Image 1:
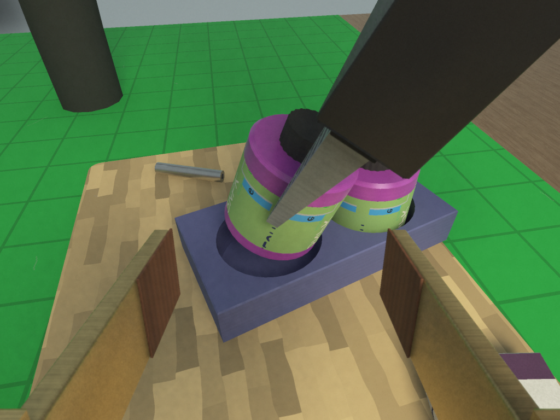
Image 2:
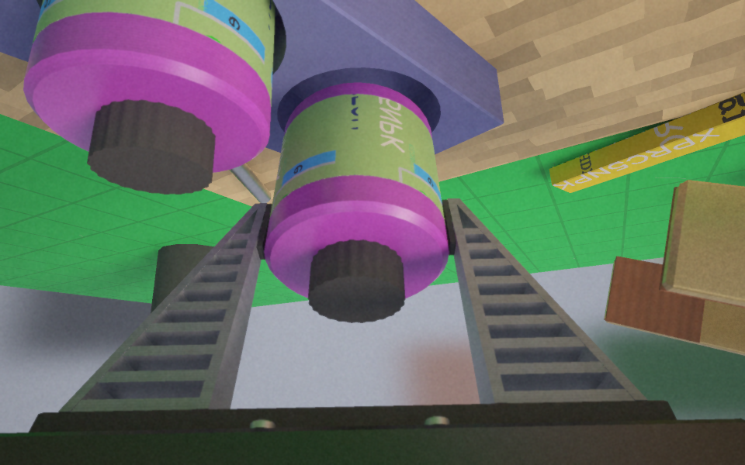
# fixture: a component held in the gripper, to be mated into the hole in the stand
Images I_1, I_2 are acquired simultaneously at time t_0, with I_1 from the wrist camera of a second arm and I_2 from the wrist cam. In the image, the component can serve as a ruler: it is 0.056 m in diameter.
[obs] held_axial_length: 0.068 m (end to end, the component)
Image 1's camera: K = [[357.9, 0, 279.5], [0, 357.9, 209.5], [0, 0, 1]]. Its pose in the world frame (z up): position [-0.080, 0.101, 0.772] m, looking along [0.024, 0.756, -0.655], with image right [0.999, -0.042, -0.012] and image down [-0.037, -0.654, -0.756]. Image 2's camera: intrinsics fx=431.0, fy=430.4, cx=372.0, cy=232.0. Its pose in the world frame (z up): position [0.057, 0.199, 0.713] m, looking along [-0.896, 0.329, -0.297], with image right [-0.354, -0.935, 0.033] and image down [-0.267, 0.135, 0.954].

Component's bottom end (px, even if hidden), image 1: (271, 221)
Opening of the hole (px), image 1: (269, 235)
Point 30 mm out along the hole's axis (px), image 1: (267, 196)
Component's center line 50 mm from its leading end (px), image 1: (302, 157)
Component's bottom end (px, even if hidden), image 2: (358, 143)
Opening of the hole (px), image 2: (359, 120)
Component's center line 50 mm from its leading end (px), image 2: (357, 250)
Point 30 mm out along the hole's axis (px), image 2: (361, 191)
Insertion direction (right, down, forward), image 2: [-0.03, -0.95, 0.30]
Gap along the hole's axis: 10.9 mm
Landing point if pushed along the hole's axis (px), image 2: (357, 119)
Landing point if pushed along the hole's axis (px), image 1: (271, 235)
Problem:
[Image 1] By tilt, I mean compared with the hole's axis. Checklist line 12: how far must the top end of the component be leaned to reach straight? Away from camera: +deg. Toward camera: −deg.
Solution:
7°
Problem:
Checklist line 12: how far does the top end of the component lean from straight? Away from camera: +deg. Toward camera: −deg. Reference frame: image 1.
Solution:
-7°
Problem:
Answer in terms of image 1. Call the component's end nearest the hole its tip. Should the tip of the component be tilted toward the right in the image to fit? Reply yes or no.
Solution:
yes
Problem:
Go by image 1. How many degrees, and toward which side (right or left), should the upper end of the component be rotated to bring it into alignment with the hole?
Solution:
19° to the left
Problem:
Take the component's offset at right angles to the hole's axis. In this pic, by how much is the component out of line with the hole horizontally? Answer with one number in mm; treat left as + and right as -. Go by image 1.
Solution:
-1.5 mm
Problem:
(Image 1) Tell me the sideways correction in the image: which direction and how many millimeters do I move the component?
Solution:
Left, 1.5 mm
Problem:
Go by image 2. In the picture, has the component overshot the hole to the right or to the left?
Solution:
It has overshot to the left.
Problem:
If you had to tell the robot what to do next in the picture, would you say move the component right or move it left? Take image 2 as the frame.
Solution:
I'd say move it right.
